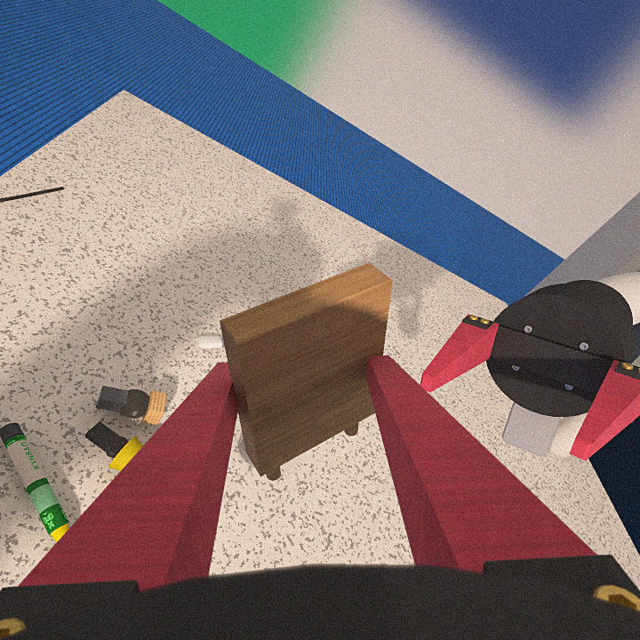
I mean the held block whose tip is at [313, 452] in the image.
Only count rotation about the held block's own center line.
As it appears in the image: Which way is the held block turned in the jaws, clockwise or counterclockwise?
counterclockwise
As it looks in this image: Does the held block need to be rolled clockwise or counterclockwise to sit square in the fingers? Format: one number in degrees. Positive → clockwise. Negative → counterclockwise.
+30
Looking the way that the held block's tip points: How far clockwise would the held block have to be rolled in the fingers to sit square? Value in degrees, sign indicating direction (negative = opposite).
+30
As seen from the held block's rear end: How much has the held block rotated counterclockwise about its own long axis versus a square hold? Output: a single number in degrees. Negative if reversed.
+30
